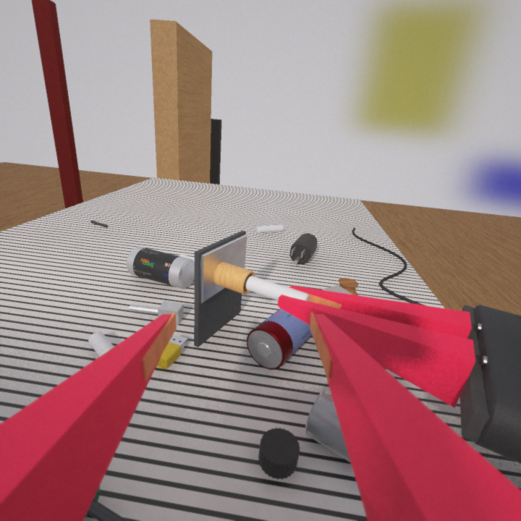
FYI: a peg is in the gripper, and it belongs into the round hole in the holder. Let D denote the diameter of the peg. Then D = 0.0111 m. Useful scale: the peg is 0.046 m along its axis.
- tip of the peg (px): (249,282)
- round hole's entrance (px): (249,283)
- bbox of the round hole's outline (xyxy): [244, 273, 254, 292]
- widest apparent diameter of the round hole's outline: 19 px
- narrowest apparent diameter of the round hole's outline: 8 px
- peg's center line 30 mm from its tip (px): (285,295)
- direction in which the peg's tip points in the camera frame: [-0.87, -0.26, 0.42]
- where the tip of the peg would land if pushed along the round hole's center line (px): (248,282)
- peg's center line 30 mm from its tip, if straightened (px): (285,295)

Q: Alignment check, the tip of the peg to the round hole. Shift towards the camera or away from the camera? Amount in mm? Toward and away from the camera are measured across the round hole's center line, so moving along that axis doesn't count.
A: away, 0.9 mm
